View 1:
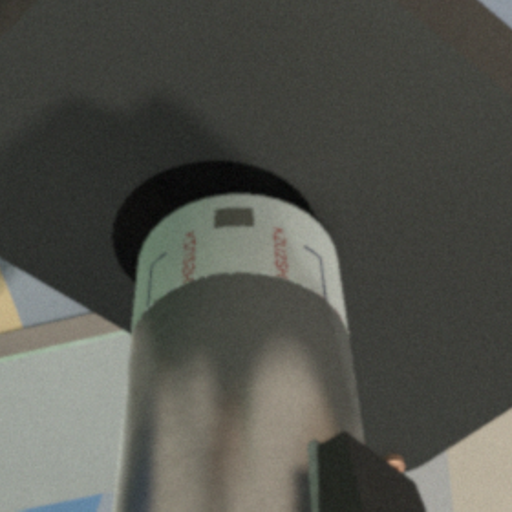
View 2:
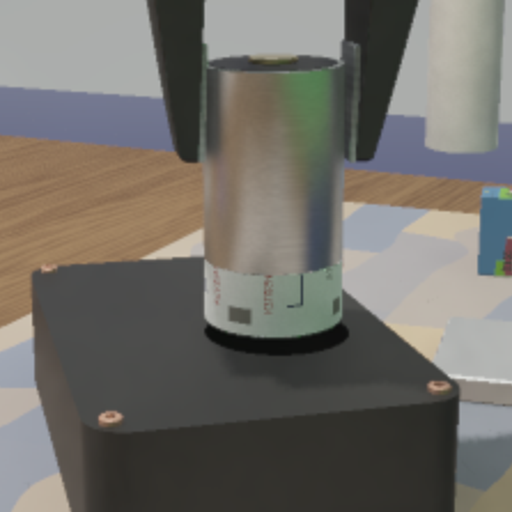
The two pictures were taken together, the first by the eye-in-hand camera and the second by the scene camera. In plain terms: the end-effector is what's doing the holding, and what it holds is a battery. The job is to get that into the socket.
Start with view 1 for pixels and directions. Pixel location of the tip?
x=238, y=268

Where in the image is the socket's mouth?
x=215, y=239

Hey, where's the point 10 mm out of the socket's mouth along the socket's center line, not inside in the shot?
x=215, y=291

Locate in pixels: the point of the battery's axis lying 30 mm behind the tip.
x=241, y=454

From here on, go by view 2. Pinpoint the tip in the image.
x=273, y=315

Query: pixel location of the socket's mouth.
x=276, y=330

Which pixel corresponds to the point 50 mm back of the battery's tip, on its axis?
x=272, y=109

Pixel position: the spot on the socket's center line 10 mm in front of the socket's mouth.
x=277, y=290

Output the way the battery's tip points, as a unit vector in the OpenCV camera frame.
[0.02, 0.97, 0.25]

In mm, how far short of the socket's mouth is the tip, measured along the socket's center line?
2.0 mm

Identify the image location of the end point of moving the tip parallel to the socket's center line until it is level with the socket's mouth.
x=273, y=323

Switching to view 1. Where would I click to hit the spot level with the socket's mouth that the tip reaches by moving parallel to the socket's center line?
x=237, y=258

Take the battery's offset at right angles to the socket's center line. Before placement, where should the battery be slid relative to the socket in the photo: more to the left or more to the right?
It should be slid more to the left.

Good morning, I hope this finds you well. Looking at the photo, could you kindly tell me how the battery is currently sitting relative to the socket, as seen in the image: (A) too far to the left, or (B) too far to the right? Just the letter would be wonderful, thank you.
B

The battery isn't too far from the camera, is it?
Yes, it is.
